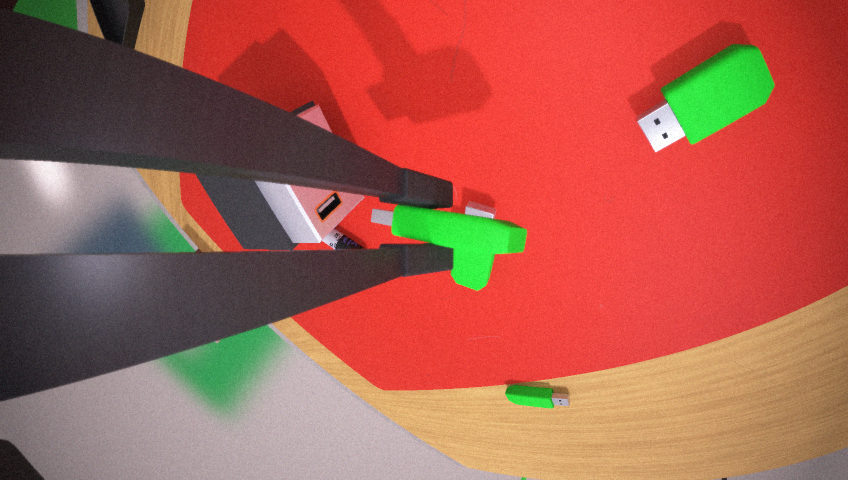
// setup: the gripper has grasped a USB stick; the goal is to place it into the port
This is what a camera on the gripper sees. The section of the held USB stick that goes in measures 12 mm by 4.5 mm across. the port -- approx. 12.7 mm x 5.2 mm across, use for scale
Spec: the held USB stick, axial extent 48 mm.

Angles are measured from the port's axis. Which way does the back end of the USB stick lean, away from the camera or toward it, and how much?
Toward the camera, 3.9 degrees.
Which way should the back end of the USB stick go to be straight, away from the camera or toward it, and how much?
Away from the camera, 3.9 degrees.
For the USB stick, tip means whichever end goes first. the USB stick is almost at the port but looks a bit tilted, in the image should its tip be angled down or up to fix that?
its tip should be angled down.
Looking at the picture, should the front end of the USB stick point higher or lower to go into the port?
lower
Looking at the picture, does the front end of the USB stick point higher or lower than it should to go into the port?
higher
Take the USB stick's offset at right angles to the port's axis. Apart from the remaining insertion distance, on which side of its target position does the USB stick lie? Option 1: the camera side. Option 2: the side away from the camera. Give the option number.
2
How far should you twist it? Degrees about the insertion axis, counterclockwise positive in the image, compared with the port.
+38.6
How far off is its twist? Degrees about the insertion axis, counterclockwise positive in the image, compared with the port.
-38.6
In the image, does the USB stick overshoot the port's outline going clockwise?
Yes.
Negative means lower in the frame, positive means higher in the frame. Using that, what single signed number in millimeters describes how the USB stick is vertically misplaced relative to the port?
-5.7 mm
